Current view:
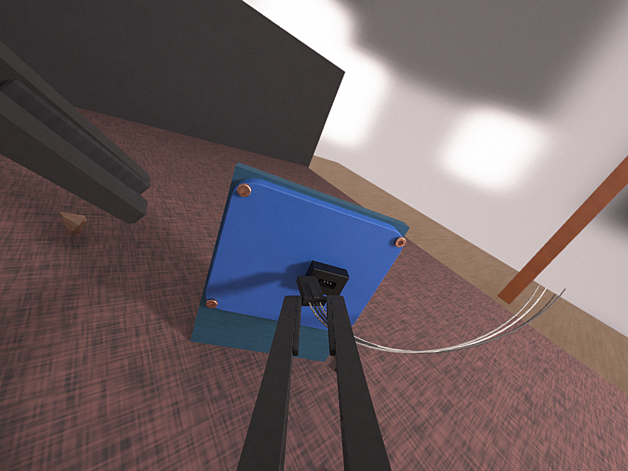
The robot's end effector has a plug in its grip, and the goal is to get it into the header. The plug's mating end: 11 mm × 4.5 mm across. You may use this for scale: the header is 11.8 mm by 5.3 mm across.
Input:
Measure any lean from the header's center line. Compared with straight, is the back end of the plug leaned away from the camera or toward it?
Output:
Away from the camera
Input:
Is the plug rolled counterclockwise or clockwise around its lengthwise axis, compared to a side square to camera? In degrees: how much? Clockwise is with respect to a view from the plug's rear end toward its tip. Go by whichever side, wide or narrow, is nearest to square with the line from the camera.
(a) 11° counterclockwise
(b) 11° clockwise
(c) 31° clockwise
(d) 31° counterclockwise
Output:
c
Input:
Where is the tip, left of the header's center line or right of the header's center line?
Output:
left
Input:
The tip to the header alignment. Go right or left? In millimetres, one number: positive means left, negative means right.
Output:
-11
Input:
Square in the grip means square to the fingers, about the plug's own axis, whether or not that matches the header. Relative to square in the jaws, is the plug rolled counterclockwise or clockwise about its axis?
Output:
clockwise
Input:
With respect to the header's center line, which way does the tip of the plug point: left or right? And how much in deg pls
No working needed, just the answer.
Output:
8° left
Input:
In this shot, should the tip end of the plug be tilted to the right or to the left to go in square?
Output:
It should be tilted to the right.
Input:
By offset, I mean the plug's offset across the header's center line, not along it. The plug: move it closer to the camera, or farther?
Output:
Farther
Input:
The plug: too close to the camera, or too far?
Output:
Too close
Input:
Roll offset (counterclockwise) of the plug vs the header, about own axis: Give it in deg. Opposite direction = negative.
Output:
+6
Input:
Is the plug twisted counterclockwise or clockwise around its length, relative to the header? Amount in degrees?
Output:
6° counterclockwise
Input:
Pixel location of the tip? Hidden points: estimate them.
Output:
(305, 278)
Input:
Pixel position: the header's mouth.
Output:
(326, 284)
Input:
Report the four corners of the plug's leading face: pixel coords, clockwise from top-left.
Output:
(297, 275), (315, 276), (313, 281), (295, 281)
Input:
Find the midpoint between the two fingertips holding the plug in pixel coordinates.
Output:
(314, 298)
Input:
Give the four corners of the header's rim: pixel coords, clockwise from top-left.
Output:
(319, 278), (337, 283), (333, 289), (315, 285)
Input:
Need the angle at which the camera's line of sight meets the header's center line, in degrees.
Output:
41
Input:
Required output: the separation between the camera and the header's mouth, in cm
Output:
14.8 cm
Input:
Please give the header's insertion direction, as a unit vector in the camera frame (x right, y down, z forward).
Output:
[-0.11, -0.48, 0.87]
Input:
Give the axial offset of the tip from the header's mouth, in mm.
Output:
1
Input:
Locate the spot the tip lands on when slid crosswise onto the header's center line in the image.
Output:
(326, 285)
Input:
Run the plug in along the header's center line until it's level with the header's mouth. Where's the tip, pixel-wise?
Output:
(305, 277)
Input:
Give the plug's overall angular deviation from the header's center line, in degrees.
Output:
10
